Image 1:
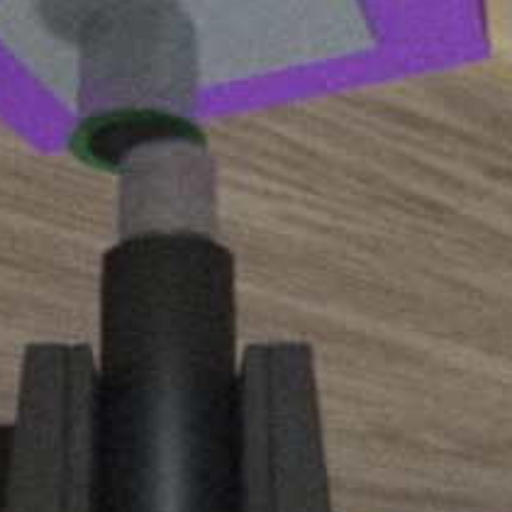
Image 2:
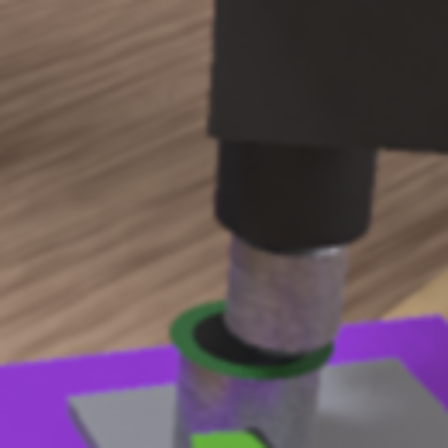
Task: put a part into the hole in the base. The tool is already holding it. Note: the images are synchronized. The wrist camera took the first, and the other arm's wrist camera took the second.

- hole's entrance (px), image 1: [137, 144]
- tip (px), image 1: [167, 152]
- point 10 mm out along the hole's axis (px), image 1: [137, 220]
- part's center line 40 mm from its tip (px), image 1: [168, 483]
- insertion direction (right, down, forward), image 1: [0.00, -0.96, 0.27]
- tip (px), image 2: [280, 337]
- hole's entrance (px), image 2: [251, 338]
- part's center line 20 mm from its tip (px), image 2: [296, 161]
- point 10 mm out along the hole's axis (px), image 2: [257, 254]
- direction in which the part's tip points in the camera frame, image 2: [0.02, 0.92, 0.38]
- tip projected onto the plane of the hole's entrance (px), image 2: [278, 358]
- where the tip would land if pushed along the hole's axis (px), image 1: [167, 133]
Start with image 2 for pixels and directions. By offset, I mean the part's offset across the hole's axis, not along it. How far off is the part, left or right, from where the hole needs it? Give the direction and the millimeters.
3 mm right
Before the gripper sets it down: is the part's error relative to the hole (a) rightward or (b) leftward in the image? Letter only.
a
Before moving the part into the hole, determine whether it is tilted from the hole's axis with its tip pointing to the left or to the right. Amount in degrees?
0°
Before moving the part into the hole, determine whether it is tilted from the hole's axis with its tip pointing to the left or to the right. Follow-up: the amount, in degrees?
0°
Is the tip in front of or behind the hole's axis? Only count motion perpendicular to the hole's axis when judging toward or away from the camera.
in front
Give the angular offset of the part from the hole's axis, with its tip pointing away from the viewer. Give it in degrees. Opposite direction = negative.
0
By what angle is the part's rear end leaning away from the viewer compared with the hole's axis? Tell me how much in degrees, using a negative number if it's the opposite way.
0
